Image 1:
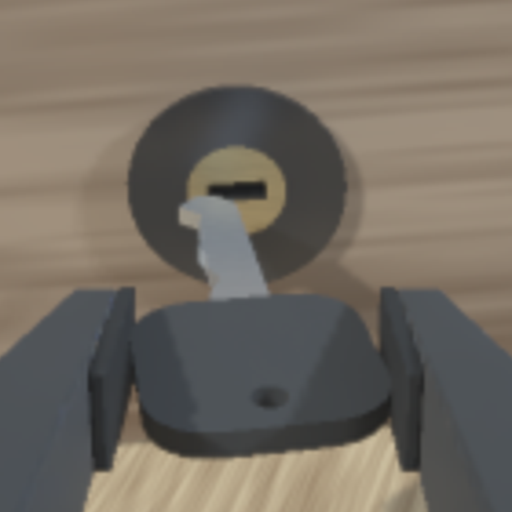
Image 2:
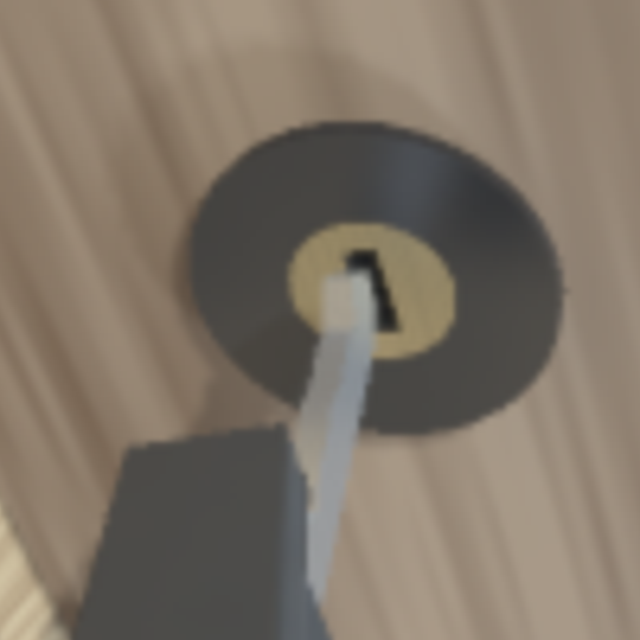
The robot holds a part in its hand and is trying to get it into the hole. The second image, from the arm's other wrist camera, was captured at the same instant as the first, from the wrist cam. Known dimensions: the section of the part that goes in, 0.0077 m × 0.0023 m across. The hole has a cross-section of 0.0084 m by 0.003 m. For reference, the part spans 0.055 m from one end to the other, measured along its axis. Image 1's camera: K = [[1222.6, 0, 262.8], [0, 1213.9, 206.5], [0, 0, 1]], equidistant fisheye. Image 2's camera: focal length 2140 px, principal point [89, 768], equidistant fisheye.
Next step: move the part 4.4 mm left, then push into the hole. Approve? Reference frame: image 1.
No. That move goes the wrong way. Swing the part's tail end 10° left, pivoting on its tip. Roll it 5° counterclockwise, as seen from its tail end. Shift the part 4.4 mm right. Then slide it straight in.
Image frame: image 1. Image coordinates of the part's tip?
[204, 203]
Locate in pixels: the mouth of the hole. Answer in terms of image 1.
[236, 191]
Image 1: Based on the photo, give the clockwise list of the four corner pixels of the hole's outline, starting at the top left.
[205, 184], [265, 179], [267, 199], [208, 203]
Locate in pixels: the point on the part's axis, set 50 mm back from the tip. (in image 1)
[269, 409]
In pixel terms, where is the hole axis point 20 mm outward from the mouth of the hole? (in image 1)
[233, 259]
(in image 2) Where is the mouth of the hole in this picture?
[372, 291]
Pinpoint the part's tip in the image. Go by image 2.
[354, 282]
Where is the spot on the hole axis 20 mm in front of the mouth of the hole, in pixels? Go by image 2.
[320, 453]
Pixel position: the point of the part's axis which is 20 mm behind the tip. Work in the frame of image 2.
[312, 483]
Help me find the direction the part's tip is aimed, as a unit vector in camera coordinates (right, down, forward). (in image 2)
[0.22, -0.86, 0.46]
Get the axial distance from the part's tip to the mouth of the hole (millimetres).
4.5 mm
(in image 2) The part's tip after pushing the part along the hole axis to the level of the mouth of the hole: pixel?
[366, 248]
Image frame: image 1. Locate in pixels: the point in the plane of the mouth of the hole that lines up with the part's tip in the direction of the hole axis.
[205, 189]
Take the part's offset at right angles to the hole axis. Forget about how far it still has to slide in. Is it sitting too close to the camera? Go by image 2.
Yes
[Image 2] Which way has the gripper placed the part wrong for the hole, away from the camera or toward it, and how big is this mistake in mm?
Toward the camera, 4.1 mm.
